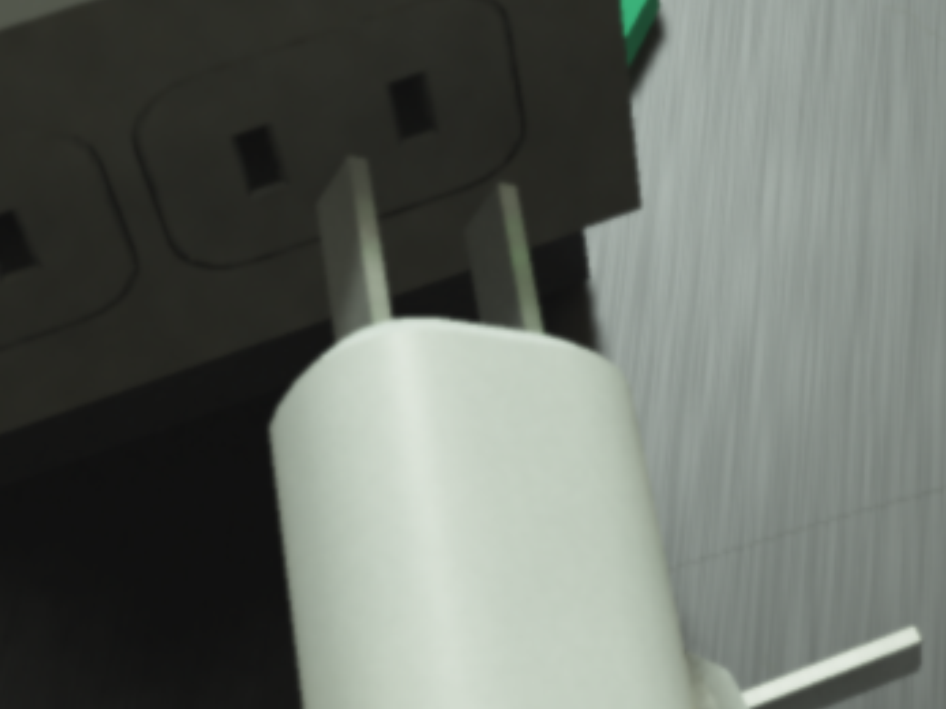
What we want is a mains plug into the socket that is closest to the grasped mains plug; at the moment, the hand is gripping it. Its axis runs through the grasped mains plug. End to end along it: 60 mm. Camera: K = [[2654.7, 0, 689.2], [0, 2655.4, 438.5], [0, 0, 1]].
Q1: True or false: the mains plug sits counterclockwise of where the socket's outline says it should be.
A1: False.
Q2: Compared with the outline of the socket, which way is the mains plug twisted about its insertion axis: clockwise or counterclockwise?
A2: It's twisted clockwise.
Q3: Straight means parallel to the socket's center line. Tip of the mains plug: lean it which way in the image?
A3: Left
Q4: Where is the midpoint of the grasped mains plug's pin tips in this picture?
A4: x=416, y=191
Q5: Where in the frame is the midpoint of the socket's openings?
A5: x=337, y=135
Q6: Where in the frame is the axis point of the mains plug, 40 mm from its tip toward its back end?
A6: x=490, y=645
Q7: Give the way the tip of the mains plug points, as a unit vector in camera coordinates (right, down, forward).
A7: [-0.18, -0.84, 0.50]
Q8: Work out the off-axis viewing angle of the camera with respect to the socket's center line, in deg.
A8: 51°
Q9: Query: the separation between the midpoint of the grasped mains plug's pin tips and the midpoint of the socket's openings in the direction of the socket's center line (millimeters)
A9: 8 mm
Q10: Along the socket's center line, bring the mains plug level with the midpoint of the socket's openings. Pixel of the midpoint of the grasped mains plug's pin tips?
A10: x=385, y=120
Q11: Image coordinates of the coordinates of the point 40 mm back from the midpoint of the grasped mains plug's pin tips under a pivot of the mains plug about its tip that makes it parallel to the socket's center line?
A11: x=598, y=610
